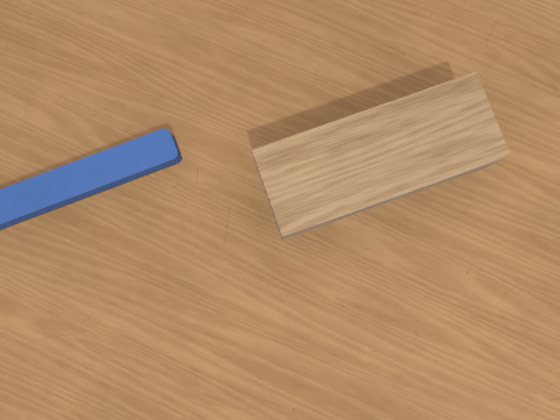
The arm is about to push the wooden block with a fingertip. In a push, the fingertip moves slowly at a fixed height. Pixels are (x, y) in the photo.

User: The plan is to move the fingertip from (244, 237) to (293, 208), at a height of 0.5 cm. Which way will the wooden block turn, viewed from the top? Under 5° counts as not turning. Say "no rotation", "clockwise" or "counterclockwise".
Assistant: no rotation
